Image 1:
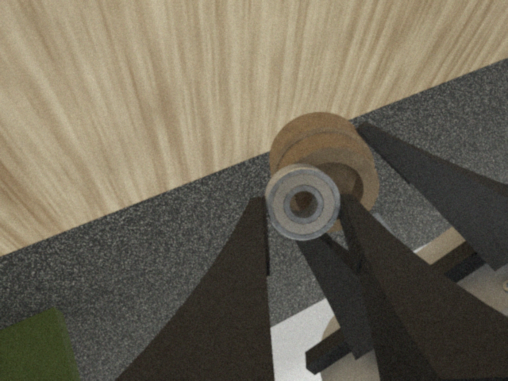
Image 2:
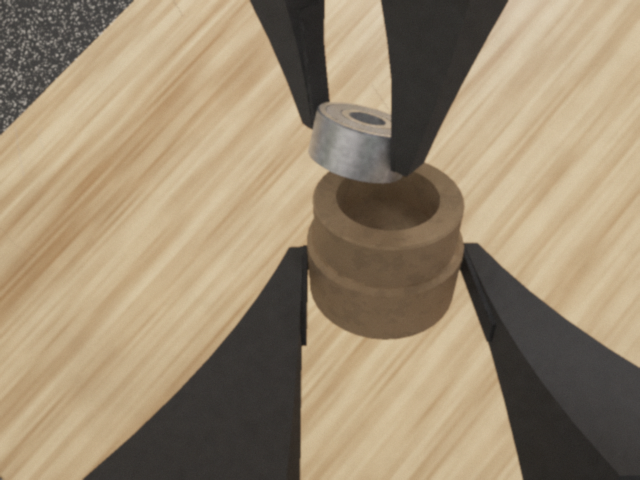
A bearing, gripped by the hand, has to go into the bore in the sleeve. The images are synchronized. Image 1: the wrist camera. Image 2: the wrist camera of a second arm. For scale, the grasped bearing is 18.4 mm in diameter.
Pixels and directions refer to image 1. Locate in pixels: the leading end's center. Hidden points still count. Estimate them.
(299, 197)
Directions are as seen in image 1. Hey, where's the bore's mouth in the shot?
(329, 193)
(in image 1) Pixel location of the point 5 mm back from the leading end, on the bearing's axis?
(301, 201)
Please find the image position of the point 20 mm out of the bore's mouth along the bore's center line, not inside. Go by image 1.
(345, 237)
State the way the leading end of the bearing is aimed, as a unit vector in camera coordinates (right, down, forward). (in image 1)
[-0.02, -0.19, 0.98]
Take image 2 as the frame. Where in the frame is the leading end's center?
(355, 161)
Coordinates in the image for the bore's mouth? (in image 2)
(387, 195)
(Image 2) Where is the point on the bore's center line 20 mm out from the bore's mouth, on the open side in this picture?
(395, 94)
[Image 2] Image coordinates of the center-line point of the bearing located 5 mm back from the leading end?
(362, 136)
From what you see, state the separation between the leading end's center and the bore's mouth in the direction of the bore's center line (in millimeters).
3.2 mm
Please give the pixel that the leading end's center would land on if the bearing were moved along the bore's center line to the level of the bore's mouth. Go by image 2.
(355, 175)
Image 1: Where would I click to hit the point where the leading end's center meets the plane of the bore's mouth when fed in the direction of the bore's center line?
(297, 191)
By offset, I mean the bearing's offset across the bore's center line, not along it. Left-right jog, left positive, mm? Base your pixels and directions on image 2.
-6.2 mm
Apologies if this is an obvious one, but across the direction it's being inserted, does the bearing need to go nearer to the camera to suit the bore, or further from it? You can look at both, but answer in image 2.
nearer
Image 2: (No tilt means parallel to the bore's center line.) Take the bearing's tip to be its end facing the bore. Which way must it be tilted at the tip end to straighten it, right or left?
right
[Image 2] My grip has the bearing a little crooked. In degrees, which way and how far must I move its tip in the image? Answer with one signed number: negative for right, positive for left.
-13°
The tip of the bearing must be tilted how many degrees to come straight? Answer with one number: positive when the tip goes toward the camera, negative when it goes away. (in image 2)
-15°
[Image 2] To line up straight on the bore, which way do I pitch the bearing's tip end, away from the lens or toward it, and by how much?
Away from the lens, 15°
